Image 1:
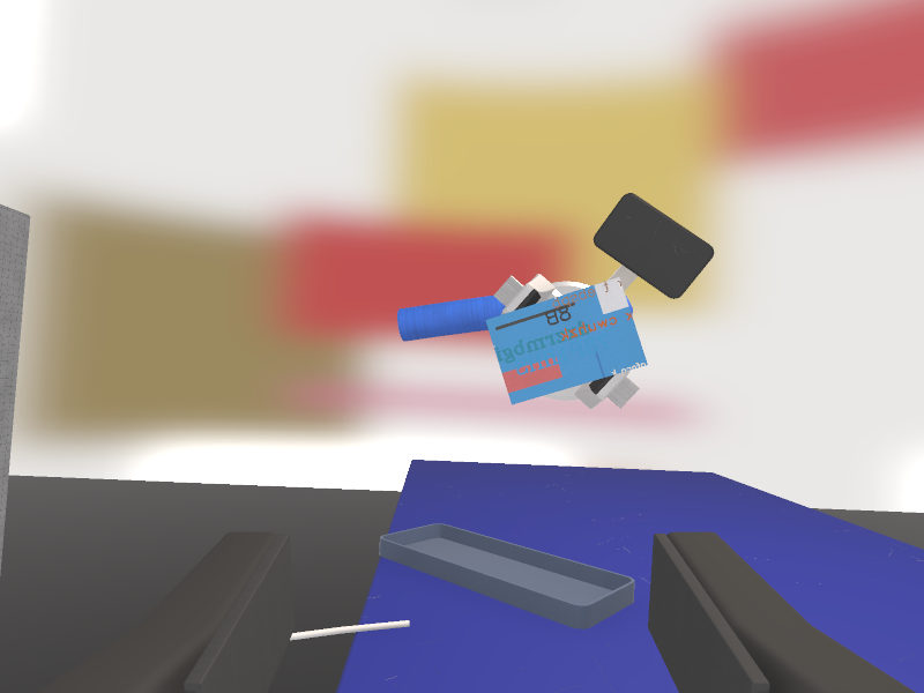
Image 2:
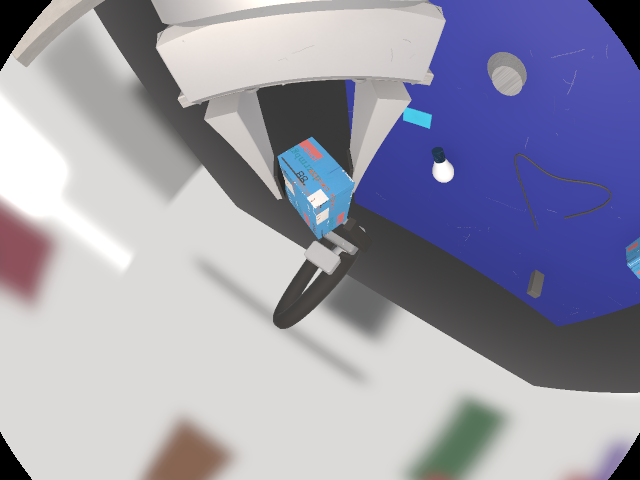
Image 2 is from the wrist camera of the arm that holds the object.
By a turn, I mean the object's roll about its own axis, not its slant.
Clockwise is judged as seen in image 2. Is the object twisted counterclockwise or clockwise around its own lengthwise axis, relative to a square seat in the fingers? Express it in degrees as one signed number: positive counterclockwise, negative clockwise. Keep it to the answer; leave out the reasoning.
30.7
